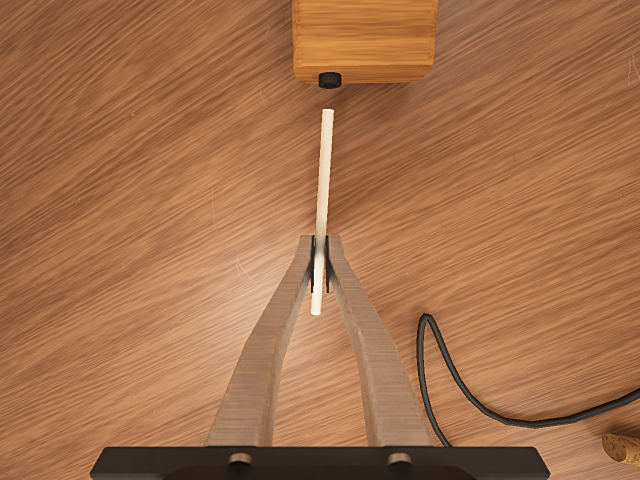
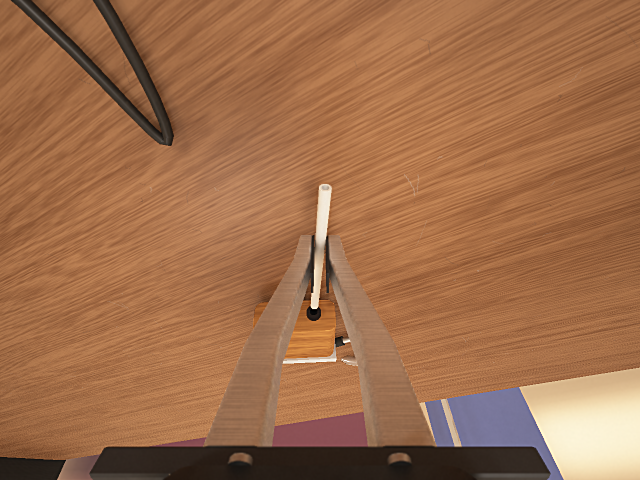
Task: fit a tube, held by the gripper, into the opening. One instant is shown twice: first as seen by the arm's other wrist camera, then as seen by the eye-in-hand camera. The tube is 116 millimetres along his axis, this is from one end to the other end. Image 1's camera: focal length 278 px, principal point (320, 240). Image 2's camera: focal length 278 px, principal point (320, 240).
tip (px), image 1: (328, 110)
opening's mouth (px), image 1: (329, 85)
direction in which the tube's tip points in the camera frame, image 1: [0.06, -0.98, -0.21]
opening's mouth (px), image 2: (313, 311)
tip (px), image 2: (314, 305)
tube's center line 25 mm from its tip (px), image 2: (316, 289)
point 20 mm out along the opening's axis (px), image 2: (313, 298)
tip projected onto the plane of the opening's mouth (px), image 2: (314, 313)
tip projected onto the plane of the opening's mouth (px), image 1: (328, 84)

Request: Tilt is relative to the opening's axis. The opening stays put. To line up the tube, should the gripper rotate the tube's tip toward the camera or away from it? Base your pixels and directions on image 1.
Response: Rotate the tip 2° toward the camera.

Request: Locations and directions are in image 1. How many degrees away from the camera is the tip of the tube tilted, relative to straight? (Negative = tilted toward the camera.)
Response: 2°
